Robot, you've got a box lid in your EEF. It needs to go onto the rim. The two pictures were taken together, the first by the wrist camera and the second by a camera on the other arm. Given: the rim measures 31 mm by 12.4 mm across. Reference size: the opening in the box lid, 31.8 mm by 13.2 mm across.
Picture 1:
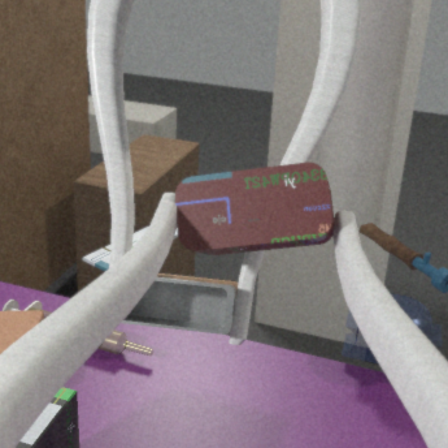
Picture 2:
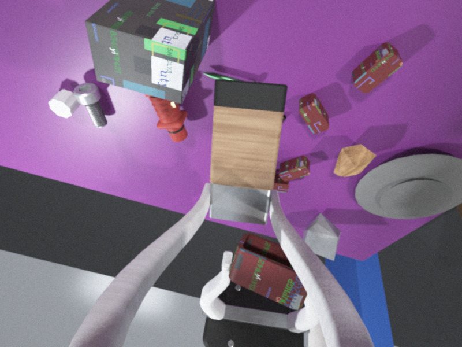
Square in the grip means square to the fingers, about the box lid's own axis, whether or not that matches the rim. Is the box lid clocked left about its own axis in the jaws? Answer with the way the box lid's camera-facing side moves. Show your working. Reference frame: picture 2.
Across its leading end, its midline runs from (240, 238) to (316, 269)
Square in the fingers, that would run from (239, 242) to (315, 264)
So it's rolled about 11° left
Answer: Yes
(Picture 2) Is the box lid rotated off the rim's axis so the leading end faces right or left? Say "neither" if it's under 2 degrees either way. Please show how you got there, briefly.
Leading end at (277, 253)
10 mm back along its center line: (271, 270)
If it were straight, that would be at (274, 271)
The difference has a component of 3.7 px left
At about 2.15 px/mm, that's 3.7 / 2.15 = 1.7 mm
Its tail end leans asin(1.7 / 10) = 10° that way, so its leading end points right
Answer: Right
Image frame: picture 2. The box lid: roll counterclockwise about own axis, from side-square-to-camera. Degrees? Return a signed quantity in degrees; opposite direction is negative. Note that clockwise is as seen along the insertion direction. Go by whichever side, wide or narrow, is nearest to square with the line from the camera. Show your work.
Across its leading end, its midline runs from (240, 238) to (316, 269)
Square to the camera, that would run from (241, 237) to (316, 270)
So it's rolled about 2° clockwise
Answer: -2
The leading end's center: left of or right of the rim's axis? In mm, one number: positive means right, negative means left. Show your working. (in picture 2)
Leading end at (277, 253), rim at (238, 216)
Gap along the axis ≈ 3.4 mm
Pushed straight on, it lands at (278, 247)
Its miss has a component of 43.0 px right
Scale that way ≈ 2.0 px/mm
Offset = 43.0 / 2.0 = 21.5 mm
Answer: +21.5
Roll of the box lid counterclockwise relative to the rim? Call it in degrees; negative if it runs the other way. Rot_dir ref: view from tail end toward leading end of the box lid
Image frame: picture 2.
+11
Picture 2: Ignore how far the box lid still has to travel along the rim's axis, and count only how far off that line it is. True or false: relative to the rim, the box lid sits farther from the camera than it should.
False
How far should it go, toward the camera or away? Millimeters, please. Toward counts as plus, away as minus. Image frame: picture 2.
-24.3 mm
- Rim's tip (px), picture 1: (173, 304)
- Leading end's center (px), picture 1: (262, 216)
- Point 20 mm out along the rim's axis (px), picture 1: (162, 308)
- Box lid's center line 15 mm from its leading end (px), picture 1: (253, 208)
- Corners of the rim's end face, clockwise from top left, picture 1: (118, 273), (235, 286), (230, 335), (111, 322)
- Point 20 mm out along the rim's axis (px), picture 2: (235, 247)
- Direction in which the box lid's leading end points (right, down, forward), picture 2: [0.25, -0.91, -0.33]
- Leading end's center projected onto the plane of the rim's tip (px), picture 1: (262, 217)
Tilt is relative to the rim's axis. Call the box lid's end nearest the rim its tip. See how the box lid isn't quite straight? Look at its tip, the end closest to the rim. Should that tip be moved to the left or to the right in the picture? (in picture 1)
Left
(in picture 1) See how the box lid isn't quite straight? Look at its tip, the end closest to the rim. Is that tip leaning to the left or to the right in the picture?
Right
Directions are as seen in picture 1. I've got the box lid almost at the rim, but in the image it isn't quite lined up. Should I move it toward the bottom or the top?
bottom
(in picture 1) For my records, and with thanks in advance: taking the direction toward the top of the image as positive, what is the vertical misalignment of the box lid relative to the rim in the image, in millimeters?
+22.6 mm
